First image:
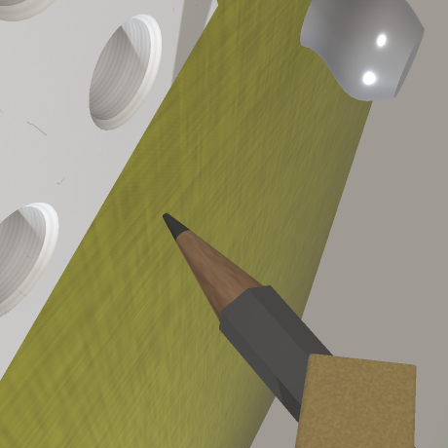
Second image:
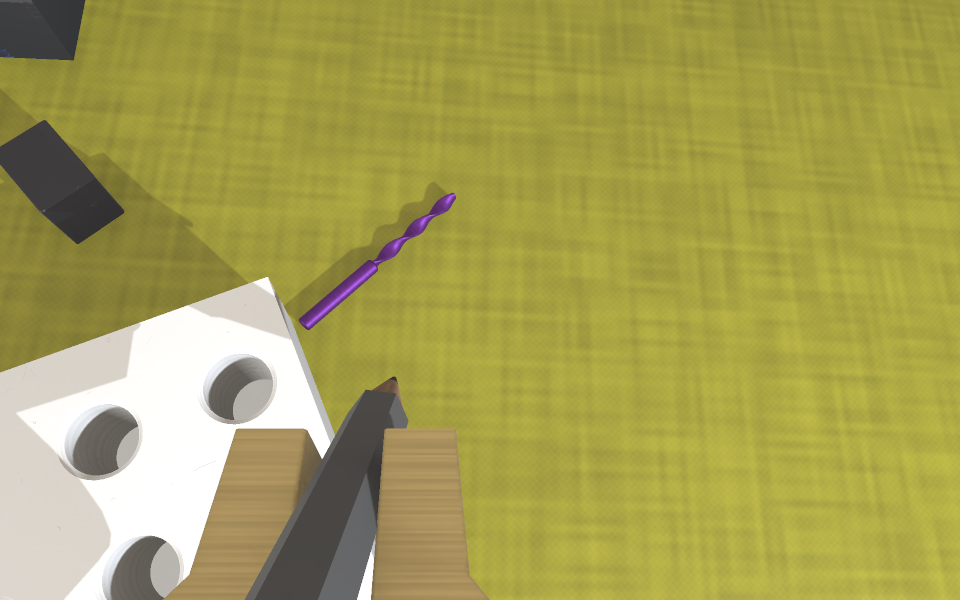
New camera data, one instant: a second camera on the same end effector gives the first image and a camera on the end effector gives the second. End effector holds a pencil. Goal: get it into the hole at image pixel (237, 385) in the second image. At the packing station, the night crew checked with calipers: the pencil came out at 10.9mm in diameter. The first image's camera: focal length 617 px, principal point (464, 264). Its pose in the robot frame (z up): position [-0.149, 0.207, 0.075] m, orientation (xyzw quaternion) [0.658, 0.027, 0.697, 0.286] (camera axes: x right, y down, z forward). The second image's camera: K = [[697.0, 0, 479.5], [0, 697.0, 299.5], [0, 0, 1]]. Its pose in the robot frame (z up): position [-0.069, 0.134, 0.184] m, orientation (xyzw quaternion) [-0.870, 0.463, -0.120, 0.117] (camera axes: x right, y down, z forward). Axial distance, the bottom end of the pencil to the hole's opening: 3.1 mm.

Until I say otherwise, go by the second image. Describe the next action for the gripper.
Tilt the pencil's rear end 5.1 deg right and 28.7 deg up in the image, pivoting on its leading end. Shift the pencil 32.8 mm left and 1.4 mm down in the image. Then guide it straight in.
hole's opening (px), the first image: (127, 73)
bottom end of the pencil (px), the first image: (165, 215)
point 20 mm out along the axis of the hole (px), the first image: (269, 139)
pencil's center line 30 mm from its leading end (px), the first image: (269, 334)
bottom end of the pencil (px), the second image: (394, 378)
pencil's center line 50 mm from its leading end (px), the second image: (351, 481)
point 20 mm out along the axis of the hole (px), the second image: (212, 363)
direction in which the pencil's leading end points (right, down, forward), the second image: [0.00, -0.18, 0.98]
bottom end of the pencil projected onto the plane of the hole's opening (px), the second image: (394, 381)
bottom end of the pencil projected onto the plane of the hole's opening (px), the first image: (148, 207)
